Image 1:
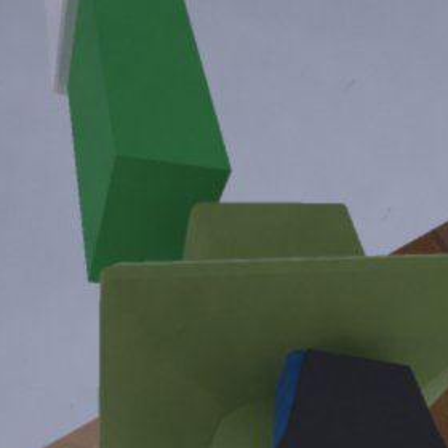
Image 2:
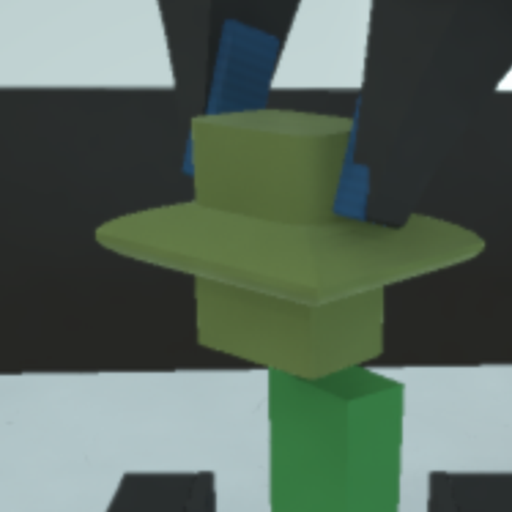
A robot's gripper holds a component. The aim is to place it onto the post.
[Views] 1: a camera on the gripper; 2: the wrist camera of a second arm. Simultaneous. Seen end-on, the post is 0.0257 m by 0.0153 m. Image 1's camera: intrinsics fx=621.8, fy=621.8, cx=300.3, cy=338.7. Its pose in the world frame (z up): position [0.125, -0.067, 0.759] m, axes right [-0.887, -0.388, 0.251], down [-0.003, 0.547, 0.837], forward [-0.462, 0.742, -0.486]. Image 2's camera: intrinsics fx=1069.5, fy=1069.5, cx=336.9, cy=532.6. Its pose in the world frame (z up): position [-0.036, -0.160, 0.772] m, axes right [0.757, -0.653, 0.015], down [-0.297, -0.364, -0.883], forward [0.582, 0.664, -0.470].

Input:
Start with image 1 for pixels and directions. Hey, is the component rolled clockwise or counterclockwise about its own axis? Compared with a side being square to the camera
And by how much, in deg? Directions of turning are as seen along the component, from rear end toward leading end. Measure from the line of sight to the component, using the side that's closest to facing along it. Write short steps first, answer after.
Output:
Across its leading end, its midline runs from (177, 280) to (316, 275)
Square to the camera, that would run from (179, 296) to (318, 259)
So it's rolled about 21° clockwise
So: 21 deg clockwise
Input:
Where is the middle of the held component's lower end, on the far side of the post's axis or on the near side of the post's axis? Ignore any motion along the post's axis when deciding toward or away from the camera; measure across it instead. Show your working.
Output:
Image 1: leading end at (249, 278), post at (155, 230)
Image 2: leading end at (289, 348), post at (335, 375)
Let g be the gap along the axis, d the offset away from image 1's camera, and s the offset to the right in image 1
s ≈ 11.8 mm
In image 1 it looks 8.7 mm out along the axis: 0.75 g + 0.66 d - 0.06 s = 8.7
In image 2 it looks -9.1 mm across the axis (right is positive): -0.9 d - 0.43 s = -9.1
Solving: g = 8.6 mm, d = 4.5 mm
So: Far side
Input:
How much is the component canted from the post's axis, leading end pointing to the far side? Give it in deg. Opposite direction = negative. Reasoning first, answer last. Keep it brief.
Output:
If it were straight, the component would be seen about 54° from end-on
It's seen about 54° from end-on
Its rear end leans 54 - 54 = 0°
So: 0
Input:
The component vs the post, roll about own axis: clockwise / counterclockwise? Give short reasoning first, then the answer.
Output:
Across its leading end, its midline runs from (177, 280) to (316, 275)
Matched to the post, that would run from (179, 274) to (312, 281)
So it's rolled about 8° counterclockwise
So: Counterclockwise
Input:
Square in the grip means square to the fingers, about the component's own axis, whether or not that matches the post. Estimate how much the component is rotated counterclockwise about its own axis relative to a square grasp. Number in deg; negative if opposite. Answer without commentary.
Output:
0
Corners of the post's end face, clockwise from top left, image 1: (115, 154), (231, 170), (184, 286), (87, 282)
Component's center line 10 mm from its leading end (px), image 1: (265, 335)
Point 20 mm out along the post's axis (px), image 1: (176, 347)
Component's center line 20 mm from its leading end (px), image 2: (288, 246)
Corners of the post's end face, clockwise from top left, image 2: (268, 366), (323, 352), (404, 384), (348, 401)
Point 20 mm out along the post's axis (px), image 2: (336, 279)
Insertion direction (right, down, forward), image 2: [-0.02, 0.88, 0.47]
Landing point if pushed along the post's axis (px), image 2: (289, 389)
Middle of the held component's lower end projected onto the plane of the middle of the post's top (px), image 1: (238, 234)
